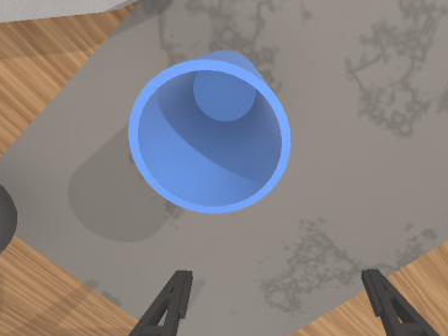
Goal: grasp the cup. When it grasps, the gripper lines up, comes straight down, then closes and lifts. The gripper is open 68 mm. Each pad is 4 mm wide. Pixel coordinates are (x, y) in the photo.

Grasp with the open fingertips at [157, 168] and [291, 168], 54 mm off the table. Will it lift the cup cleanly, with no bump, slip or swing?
No.
